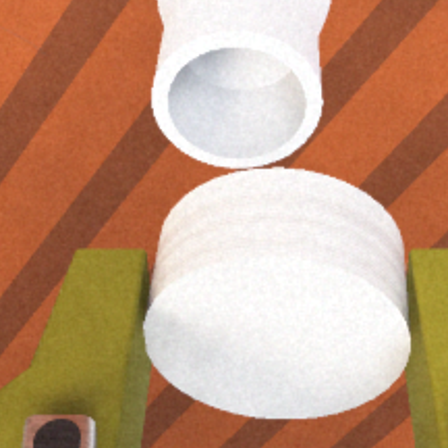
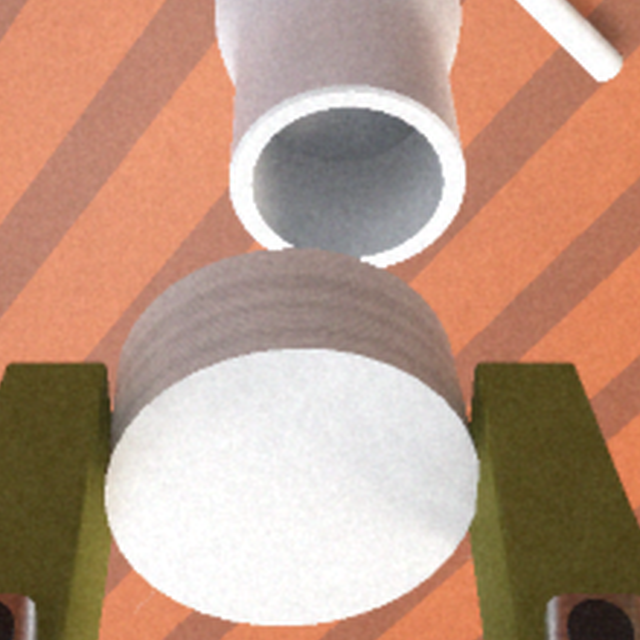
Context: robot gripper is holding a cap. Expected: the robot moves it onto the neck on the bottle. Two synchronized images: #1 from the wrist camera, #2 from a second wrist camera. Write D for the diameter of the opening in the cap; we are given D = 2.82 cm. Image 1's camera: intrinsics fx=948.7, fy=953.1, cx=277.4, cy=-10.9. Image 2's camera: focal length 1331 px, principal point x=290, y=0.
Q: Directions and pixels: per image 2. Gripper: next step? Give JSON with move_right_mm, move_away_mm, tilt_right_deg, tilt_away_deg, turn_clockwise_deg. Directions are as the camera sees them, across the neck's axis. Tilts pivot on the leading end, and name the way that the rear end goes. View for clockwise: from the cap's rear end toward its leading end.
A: {"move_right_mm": 7.0, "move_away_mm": 0.9, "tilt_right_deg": -3, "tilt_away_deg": 5, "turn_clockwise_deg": 0}
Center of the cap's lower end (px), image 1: x=281, y=252
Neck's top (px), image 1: x=236, y=104
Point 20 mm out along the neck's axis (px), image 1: x=231, y=192
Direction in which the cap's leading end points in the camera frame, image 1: [0.05, -0.58, 0.81]
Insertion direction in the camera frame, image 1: [0.00, -0.51, 0.86]
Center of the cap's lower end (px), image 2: x=286, y=384
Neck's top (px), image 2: x=347, y=185
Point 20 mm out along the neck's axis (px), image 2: x=354, y=309
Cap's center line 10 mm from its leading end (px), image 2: x=291, y=463
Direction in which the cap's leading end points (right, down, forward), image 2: [-0.05, -0.44, 0.90]
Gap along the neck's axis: 30.8 mm
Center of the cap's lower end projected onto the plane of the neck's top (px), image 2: x=286, y=180
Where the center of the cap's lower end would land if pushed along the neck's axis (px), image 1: x=280, y=108
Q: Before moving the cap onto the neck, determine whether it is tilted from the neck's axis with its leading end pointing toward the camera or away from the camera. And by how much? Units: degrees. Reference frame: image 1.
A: Toward, 5°
